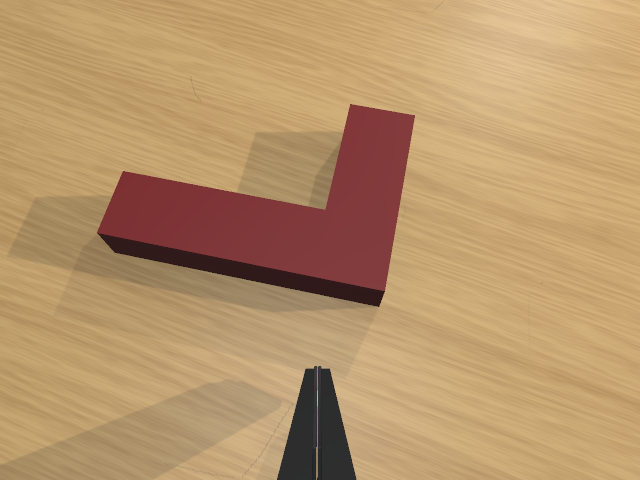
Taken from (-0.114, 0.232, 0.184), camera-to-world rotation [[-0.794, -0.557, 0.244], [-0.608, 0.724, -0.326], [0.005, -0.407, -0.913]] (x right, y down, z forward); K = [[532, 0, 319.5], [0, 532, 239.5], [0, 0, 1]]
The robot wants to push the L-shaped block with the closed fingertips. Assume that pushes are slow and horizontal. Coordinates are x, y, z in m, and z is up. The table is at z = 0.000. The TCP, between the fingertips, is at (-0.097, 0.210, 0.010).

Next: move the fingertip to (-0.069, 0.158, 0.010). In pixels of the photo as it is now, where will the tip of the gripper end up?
(342, 216)

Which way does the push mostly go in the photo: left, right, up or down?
up

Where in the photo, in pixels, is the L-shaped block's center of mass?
(290, 216)

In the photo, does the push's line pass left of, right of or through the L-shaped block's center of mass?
Right of it

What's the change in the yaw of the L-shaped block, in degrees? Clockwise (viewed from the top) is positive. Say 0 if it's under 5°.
-25
